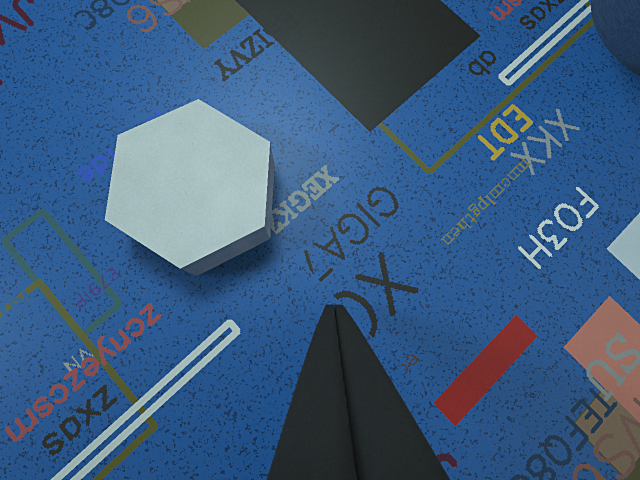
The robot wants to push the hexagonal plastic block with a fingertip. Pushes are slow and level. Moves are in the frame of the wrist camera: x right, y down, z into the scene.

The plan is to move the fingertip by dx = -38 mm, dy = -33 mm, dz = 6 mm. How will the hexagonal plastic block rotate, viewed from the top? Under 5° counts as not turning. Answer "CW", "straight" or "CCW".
straight

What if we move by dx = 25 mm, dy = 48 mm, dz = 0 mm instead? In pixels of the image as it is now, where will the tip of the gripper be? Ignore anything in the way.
[401, 436]

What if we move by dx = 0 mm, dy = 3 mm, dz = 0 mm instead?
[333, 317]
